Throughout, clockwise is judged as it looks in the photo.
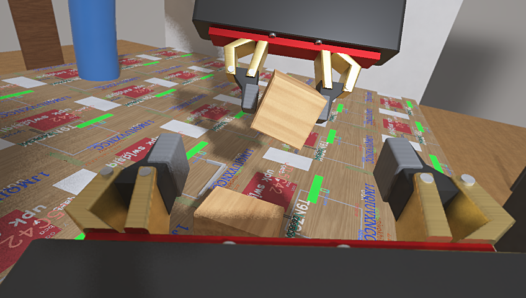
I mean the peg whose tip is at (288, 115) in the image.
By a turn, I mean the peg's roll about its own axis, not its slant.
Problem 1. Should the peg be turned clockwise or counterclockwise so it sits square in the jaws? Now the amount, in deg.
17° counterclockwise
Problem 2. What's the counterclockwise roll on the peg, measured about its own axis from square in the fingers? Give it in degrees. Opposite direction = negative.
-17
